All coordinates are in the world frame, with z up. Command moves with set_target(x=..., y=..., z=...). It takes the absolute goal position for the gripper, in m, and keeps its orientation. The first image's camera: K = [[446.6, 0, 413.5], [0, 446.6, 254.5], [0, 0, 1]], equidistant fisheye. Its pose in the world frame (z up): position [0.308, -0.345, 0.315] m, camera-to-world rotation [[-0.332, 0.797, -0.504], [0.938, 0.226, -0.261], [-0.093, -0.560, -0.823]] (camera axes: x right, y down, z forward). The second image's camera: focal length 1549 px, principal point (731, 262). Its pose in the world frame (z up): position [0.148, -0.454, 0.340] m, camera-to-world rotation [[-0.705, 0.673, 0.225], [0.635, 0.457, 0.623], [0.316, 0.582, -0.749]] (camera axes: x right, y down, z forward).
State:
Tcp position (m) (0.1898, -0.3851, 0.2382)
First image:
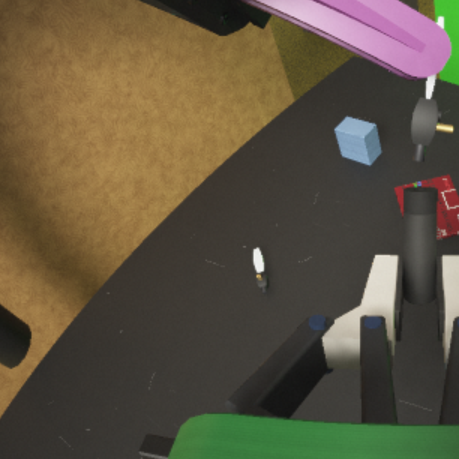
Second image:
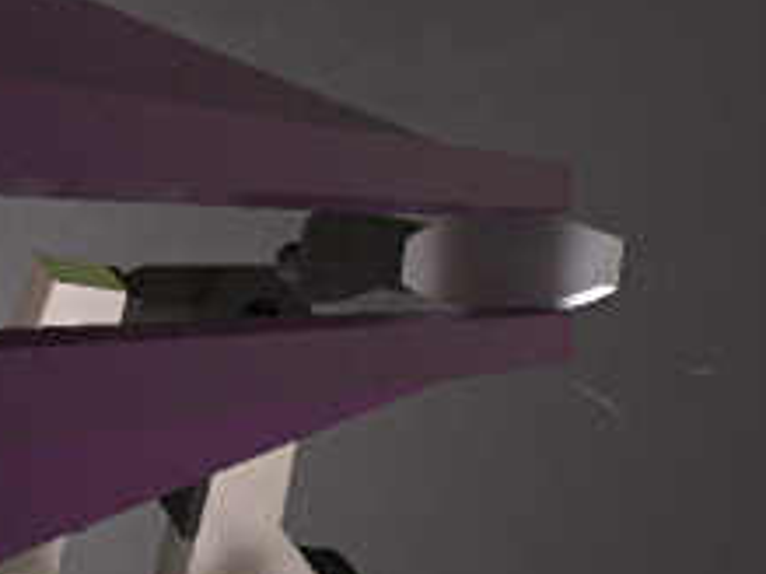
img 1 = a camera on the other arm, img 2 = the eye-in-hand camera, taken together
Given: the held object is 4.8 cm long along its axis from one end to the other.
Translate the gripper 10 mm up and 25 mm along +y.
set_target(x=0.1898, y=-0.3601, z=0.2482)
